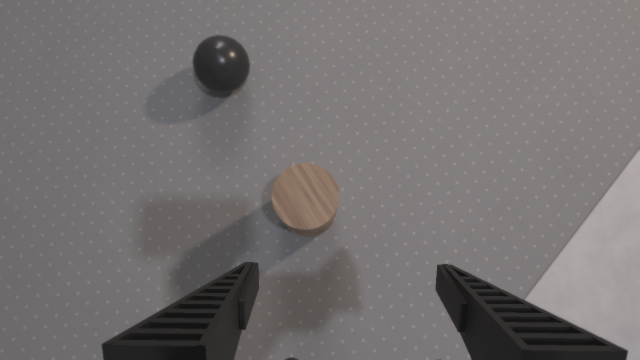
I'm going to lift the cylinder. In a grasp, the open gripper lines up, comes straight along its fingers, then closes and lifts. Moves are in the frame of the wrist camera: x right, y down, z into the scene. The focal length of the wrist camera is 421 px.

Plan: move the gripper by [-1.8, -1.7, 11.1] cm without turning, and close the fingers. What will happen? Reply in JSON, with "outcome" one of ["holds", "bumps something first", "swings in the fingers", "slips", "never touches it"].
{"outcome": "holds"}

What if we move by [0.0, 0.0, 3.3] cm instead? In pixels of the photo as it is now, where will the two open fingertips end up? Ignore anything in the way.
[268, 260] and [417, 261]

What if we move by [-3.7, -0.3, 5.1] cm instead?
[203, 246] and [338, 248]

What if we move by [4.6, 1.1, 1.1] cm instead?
[368, 294] and [534, 296]
